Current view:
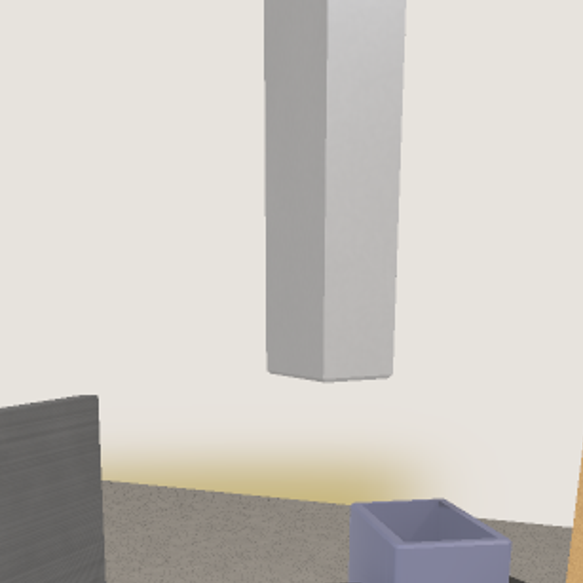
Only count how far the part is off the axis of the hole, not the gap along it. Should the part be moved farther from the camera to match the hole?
Yes
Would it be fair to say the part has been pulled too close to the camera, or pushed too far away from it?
pulled
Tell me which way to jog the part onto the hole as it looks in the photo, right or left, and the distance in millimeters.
Right, 14.3 millimeters
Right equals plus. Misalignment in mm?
-14.3 mm
